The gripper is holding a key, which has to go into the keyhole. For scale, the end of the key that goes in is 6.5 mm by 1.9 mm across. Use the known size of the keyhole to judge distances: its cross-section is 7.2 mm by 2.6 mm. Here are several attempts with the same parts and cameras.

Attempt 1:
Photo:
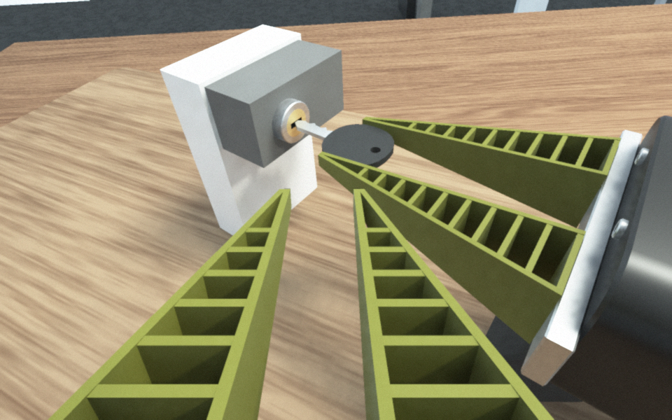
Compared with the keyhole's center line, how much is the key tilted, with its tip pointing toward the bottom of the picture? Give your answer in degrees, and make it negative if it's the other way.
0
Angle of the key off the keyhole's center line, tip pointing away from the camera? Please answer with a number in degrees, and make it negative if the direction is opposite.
0
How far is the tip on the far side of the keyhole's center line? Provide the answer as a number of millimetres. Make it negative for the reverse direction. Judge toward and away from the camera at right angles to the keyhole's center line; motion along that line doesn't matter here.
0.0
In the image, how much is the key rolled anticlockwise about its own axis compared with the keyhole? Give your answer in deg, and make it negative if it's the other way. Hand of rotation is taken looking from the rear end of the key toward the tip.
0
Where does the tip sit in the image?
[296, 123]
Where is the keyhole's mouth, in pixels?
[296, 123]
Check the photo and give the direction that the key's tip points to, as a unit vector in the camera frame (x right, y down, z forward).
[-0.80, -0.39, 0.46]
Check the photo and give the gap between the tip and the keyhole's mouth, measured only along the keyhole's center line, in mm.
0.1 mm

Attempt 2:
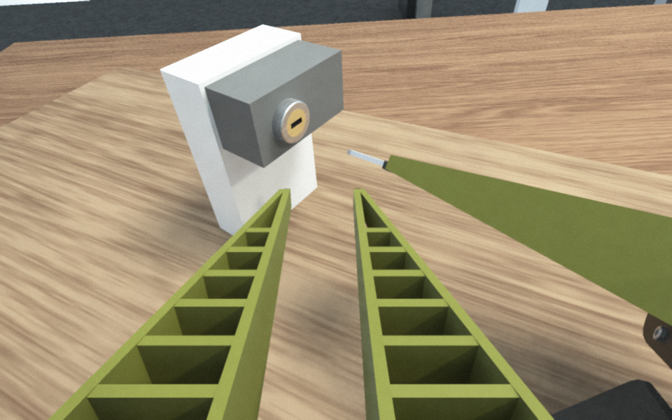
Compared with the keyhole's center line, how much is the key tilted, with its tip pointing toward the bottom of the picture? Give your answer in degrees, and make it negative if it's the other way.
2
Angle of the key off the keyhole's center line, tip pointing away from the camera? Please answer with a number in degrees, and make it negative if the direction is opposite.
2
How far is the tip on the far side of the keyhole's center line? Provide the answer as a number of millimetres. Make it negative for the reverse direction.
2.9
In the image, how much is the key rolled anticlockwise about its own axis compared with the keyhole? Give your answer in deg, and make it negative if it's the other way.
-37
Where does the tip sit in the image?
[348, 151]
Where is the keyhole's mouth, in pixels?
[296, 123]
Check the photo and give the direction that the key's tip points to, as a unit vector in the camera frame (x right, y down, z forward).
[-0.80, -0.35, 0.49]
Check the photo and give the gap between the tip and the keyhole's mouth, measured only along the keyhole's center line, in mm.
27.9 mm
